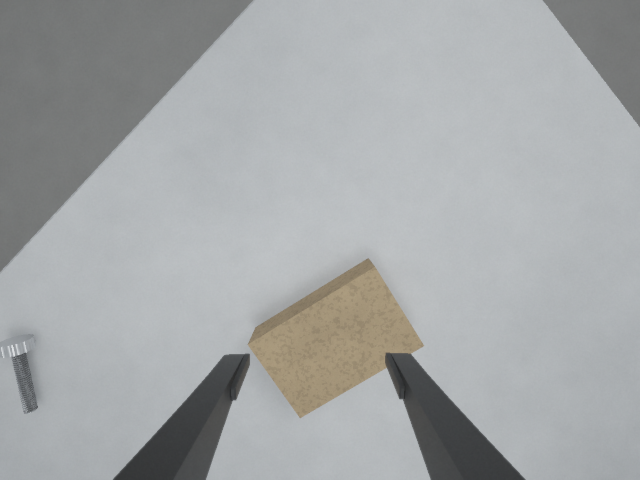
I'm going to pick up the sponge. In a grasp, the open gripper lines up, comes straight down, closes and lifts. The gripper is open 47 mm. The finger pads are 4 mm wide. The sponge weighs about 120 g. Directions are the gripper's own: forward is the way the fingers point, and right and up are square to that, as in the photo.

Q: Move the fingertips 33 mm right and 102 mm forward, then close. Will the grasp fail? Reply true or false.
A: true

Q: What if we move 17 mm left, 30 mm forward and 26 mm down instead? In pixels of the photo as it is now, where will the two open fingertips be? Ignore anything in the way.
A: [228, 377] and [331, 376]

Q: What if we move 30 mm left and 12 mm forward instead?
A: [179, 342] and [301, 341]
